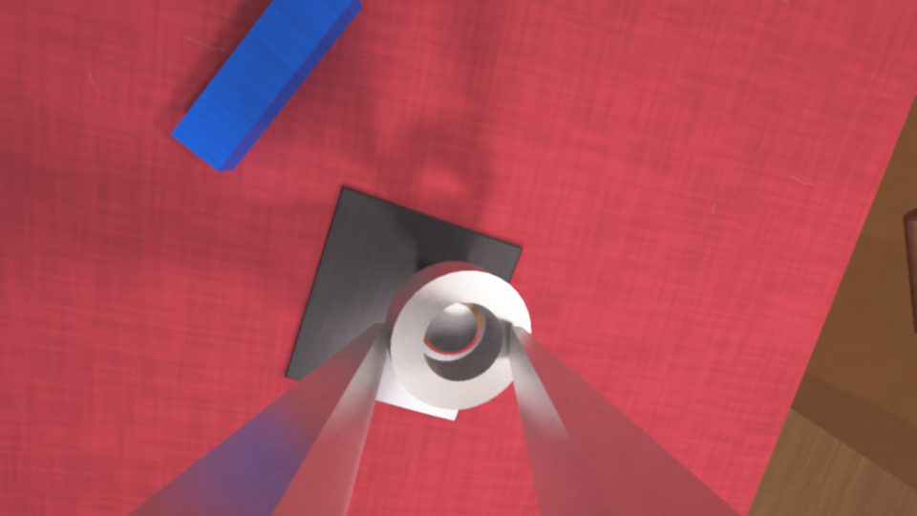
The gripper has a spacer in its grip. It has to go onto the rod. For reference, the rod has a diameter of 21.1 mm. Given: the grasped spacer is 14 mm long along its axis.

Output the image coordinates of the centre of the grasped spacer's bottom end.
x=450, y=325
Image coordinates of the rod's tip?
x=451, y=328
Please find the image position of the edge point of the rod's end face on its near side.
x=446, y=303
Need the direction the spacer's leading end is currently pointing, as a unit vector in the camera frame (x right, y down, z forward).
[-0.28, -0.19, 0.94]
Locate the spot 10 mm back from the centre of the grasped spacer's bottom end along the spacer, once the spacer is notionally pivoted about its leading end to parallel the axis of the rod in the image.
x=453, y=338
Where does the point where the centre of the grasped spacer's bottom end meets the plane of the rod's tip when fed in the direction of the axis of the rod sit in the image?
x=449, y=318
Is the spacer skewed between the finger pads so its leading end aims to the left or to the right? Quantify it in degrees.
Left, 16°
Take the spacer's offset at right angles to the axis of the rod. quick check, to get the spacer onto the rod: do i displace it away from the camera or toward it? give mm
away from the camera, 3.3 mm
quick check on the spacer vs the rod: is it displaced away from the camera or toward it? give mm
toward the camera, 3.3 mm
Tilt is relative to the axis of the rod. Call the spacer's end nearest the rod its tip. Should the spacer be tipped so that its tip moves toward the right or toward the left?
Its tip should move toward the right.
